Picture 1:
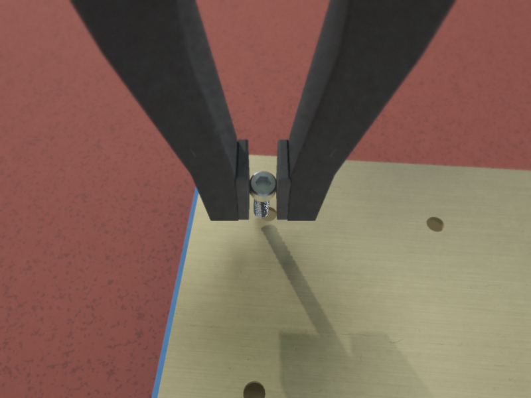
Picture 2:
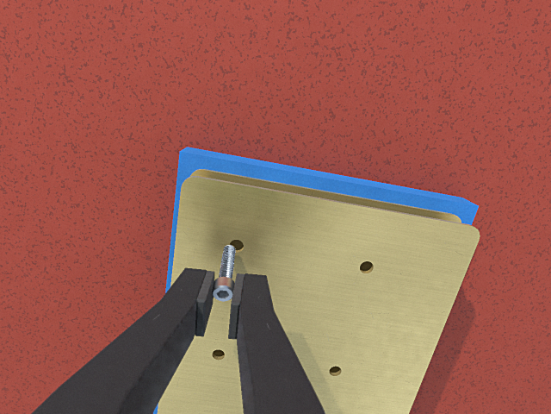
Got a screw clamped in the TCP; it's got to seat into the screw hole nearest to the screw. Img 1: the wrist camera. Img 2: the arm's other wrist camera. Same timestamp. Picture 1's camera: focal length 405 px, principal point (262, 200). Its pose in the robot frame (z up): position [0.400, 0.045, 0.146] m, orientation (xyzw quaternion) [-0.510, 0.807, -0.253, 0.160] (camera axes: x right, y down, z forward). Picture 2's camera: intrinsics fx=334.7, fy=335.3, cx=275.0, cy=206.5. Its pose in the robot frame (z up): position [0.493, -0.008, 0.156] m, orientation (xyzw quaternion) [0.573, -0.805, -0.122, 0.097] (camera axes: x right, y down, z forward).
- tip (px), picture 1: (260, 211)
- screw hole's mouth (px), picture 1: (268, 213)
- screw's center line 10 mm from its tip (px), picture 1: (262, 197)
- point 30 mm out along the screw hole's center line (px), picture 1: (269, 136)
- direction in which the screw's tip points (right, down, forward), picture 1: [-0.03, 0.35, 0.94]
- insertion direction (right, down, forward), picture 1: [0.00, 0.57, 0.82]
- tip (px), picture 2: (229, 249)
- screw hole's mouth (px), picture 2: (236, 246)
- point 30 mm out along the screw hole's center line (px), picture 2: (224, 297)
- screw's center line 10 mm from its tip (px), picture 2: (226, 270)
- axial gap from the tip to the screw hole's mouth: 0.20 cm
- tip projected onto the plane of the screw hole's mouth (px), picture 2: (230, 246)
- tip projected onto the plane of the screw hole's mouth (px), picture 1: (260, 215)
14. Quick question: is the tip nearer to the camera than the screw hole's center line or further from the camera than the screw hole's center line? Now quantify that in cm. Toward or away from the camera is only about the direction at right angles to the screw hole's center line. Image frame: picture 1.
0.05 cm nearer
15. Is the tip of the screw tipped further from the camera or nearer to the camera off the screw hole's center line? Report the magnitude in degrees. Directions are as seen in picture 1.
14° further
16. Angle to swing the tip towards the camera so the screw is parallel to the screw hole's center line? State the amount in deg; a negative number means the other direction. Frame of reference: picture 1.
14
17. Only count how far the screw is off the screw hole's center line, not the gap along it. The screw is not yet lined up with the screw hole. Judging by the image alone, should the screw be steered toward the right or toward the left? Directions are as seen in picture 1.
Toward the right
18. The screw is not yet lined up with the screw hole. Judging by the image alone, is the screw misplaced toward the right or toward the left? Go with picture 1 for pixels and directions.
Toward the left
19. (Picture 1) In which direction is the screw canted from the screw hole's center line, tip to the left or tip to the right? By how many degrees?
2° left
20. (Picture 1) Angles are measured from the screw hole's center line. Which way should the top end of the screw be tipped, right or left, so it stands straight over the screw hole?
It should be tipped left.
